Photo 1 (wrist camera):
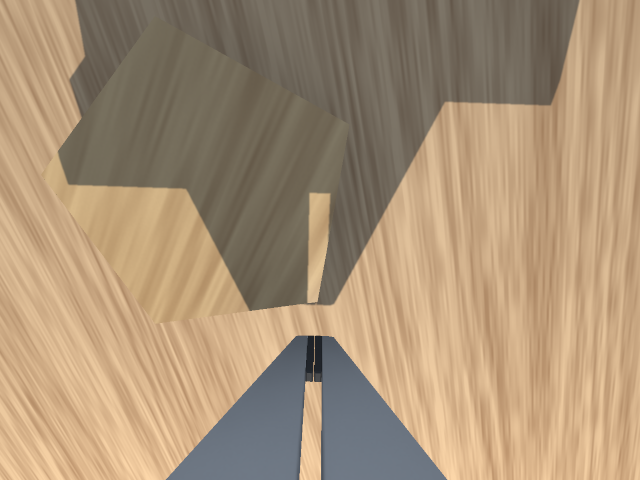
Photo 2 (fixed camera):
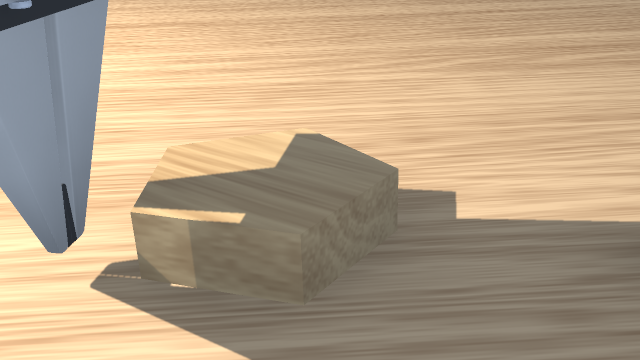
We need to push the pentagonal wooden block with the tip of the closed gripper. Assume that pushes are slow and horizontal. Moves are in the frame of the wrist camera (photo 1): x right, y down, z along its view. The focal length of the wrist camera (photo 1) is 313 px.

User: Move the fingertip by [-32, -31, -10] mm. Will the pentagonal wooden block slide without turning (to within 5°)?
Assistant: No.
